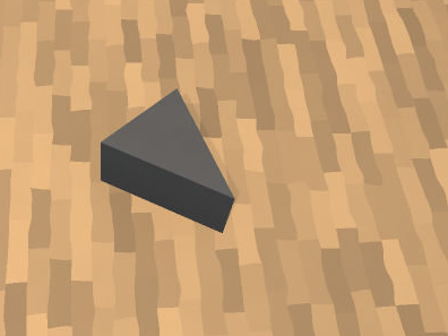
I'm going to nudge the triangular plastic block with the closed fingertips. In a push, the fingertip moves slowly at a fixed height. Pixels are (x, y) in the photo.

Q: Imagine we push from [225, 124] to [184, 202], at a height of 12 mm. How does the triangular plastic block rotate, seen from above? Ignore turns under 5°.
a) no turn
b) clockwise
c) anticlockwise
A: b
